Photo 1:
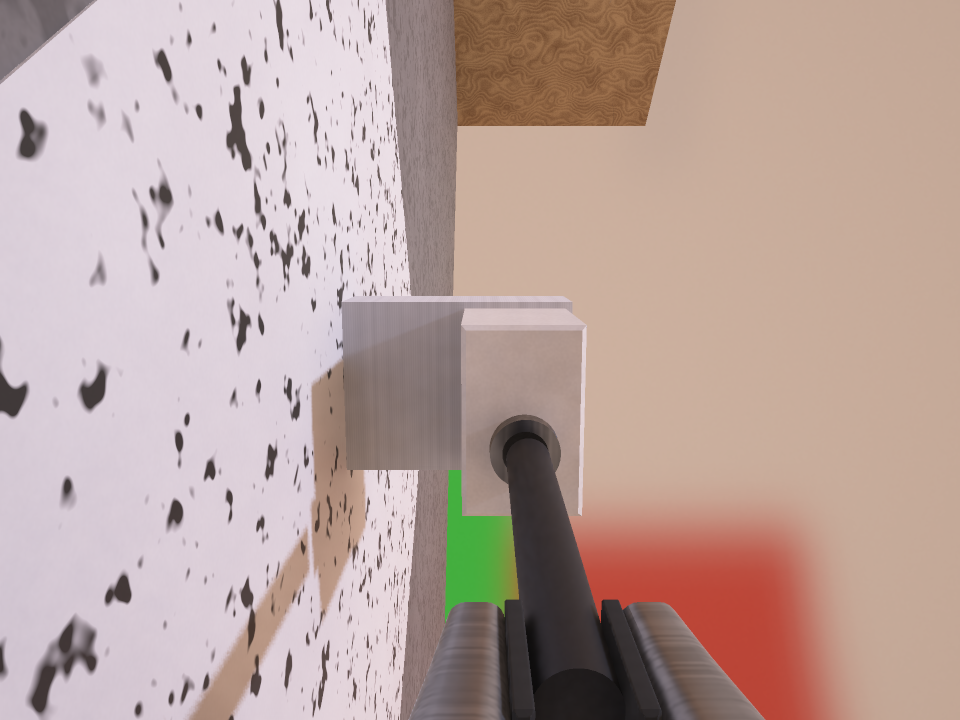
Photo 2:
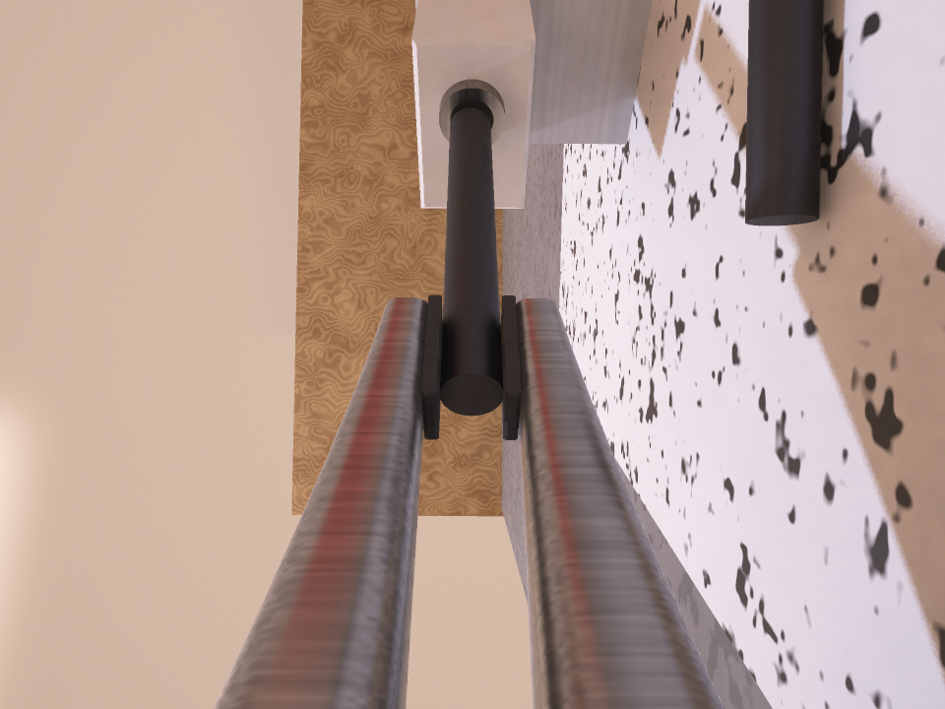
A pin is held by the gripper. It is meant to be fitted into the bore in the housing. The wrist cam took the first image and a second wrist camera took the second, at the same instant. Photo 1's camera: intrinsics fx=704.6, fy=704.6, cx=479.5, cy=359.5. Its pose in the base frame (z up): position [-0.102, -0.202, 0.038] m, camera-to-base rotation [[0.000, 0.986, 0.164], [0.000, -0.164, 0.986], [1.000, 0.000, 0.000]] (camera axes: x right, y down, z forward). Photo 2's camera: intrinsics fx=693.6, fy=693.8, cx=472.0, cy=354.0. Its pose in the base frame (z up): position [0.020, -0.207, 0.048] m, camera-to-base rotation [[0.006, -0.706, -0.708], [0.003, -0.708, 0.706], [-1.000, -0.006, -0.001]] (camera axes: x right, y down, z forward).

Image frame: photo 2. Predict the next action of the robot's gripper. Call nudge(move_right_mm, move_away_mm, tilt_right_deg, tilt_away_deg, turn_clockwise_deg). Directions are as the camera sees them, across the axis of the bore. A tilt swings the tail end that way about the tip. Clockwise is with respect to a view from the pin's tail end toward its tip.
nudge(0.4, 0.1, 0, 0, 0)
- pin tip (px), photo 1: (528, 459)
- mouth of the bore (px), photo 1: (525, 454)
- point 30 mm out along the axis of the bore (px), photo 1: (536, 504)
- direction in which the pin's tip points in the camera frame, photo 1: [0.01, -0.16, 0.99]
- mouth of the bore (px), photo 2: (472, 120)
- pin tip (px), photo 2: (470, 127)
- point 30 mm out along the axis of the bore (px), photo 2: (471, 189)
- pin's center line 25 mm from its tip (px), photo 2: (470, 185)
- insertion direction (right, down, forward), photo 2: [0.00, -0.71, 0.71]
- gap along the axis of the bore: 4 mm
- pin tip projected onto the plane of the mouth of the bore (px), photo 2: (470, 119)
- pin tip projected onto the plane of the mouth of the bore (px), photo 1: (527, 454)
